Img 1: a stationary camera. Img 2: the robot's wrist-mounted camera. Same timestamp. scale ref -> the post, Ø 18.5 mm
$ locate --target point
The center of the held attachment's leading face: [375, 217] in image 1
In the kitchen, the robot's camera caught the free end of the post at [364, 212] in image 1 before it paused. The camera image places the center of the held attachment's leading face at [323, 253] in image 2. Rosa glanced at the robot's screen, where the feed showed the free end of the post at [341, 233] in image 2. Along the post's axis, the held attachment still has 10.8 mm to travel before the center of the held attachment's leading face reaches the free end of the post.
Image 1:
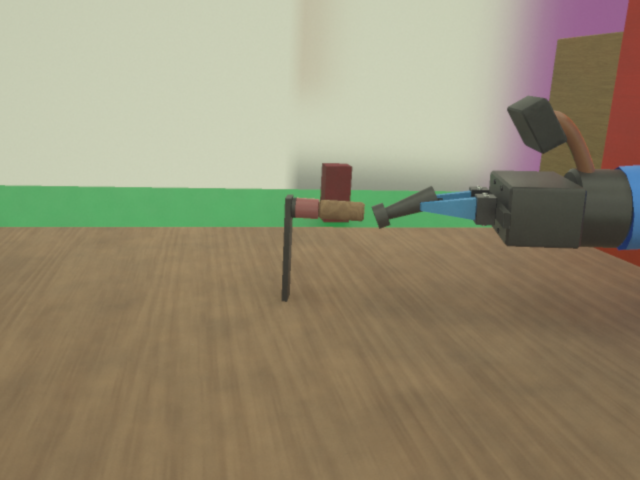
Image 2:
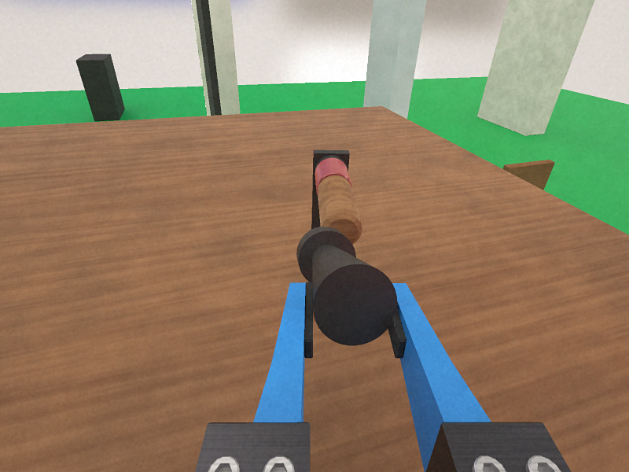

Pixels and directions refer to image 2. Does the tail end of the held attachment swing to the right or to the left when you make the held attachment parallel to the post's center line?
Left

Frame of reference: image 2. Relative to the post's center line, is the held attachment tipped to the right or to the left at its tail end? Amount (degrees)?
8 deg right

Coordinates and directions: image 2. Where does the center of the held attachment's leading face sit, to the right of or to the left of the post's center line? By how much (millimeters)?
9.1 mm left

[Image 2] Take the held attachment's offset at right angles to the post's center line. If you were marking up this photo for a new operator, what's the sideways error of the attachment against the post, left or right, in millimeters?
Left, 9.1 mm

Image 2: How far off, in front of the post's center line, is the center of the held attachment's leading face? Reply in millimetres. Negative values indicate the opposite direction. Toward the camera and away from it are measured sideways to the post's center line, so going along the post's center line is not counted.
-1.7

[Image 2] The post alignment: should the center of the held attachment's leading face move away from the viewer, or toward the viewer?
Toward

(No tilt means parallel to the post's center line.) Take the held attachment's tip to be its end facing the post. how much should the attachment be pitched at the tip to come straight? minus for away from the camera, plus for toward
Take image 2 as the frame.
+22°
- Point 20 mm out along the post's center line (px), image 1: [385, 213]
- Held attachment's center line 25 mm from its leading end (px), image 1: [400, 209]
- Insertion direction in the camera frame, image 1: [-1.00, -0.07, 0.06]
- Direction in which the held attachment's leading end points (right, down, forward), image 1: [-0.94, 0.33, 0.08]
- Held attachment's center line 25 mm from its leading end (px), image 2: [333, 269]
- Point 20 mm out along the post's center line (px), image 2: [346, 260]
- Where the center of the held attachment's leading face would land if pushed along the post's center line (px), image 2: [322, 238]
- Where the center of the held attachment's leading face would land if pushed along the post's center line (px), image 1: [364, 217]
